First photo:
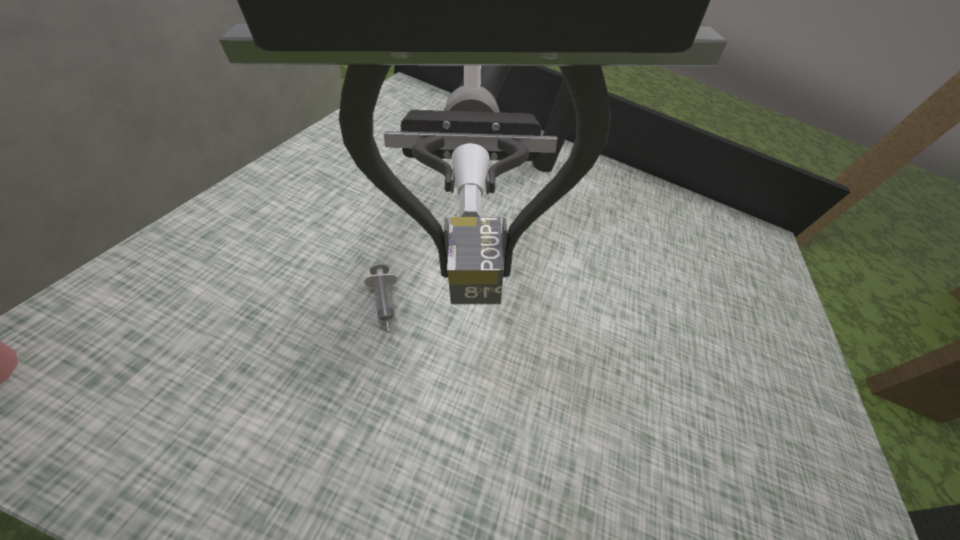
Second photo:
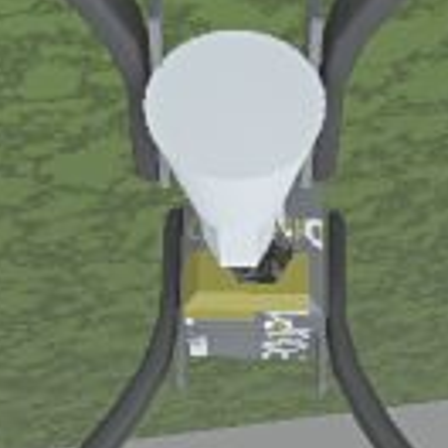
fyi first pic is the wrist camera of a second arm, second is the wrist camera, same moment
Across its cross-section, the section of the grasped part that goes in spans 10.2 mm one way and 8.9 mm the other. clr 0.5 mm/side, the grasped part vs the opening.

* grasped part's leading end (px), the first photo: (470, 218)
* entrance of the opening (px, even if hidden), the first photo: (476, 228)
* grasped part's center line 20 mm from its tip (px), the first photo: (470, 190)
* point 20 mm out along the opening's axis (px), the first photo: (476, 199)
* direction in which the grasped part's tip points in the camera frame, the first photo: [0.02, 0.77, -0.64]
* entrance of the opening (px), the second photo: (257, 251)
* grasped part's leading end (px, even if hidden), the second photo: (238, 238)
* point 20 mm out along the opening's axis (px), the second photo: (259, 204)
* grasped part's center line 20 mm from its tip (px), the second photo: (237, 188)
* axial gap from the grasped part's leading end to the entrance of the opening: 6.4 mm
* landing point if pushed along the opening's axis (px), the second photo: (238, 251)
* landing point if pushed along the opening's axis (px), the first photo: (470, 228)

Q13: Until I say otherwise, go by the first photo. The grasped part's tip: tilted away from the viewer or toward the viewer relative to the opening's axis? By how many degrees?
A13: 0 degrees

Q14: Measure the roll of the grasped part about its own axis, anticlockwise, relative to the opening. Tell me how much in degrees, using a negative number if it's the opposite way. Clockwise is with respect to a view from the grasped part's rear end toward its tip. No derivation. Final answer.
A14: 2

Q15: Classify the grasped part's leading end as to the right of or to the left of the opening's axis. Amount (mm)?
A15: 2.8 mm left

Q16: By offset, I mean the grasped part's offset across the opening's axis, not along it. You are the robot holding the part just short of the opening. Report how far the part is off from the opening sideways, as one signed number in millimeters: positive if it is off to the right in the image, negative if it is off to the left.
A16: -2.8 mm

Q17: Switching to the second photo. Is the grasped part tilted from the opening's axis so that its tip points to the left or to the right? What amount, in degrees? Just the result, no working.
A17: 0 degrees
